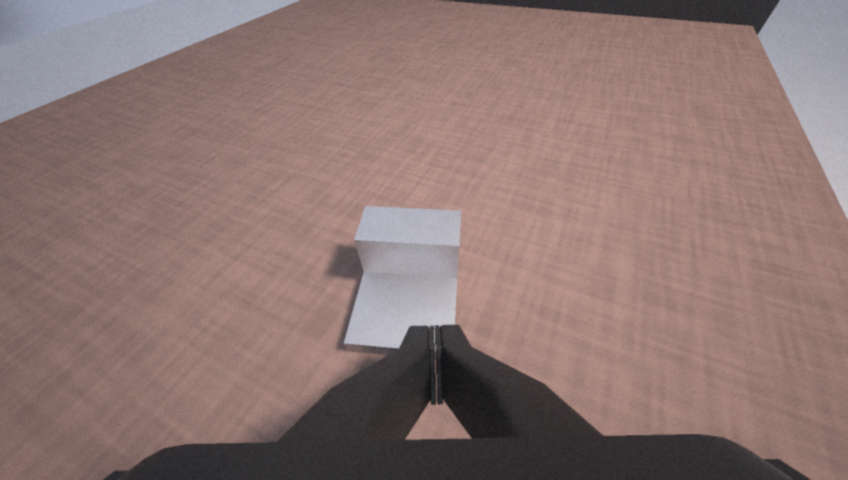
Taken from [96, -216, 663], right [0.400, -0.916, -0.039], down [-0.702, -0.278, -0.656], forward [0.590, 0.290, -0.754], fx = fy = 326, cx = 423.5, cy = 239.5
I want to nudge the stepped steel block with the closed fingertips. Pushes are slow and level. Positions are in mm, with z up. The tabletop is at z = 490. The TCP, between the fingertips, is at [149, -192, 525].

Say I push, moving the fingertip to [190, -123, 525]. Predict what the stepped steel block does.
It slides, and turns clockwise by about 20° (seen from above).

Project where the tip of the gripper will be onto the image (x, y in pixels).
[350, 237]

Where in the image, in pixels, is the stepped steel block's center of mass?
[409, 267]

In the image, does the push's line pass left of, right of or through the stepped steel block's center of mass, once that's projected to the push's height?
Left of it

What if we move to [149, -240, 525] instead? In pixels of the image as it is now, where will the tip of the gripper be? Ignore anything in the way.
[546, 393]

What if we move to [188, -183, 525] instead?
[446, 273]

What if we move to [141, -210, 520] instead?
[467, 385]

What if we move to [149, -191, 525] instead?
[432, 347]

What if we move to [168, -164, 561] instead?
[387, 243]

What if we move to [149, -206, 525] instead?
[464, 360]
